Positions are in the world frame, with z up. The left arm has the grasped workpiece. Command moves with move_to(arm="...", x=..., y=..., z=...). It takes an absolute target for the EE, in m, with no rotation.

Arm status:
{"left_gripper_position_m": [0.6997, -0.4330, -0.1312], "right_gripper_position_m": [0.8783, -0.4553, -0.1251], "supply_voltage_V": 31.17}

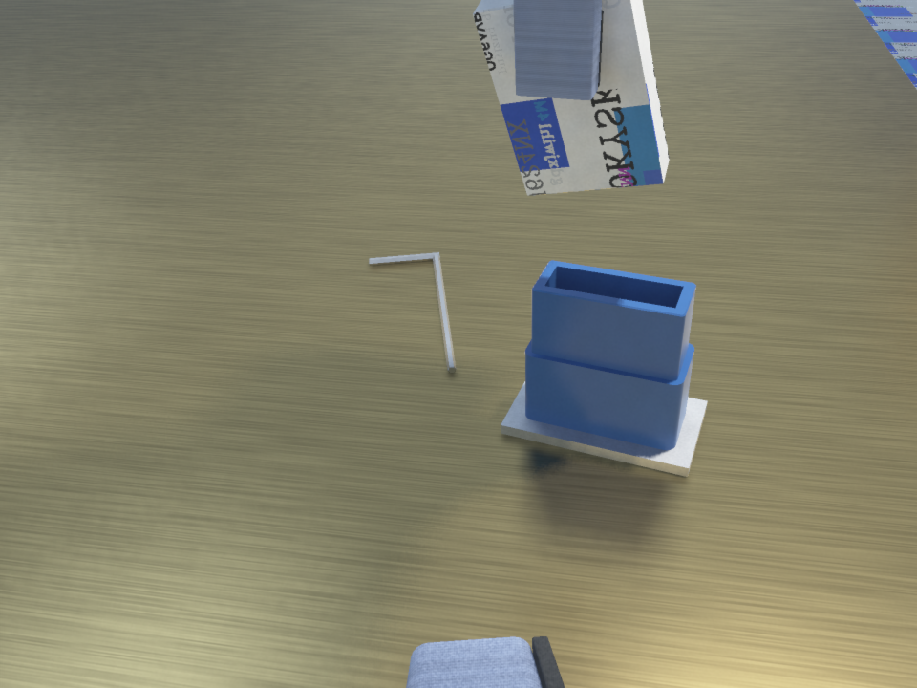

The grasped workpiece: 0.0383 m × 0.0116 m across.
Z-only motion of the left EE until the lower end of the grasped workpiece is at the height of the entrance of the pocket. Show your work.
Now at [0.6997, -0.4330, -0.1312]
Move by [0.0000, 0.0000, -0.0337]
x: 0.6997 + 0.0000 = 0.6997
y: -0.4330 + 0.0000 = -0.4330
z: -0.1312 - 0.0337 = -0.1649
Answer: move_to(arm="left", x=0.6997, y=-0.4330, z=-0.1649)
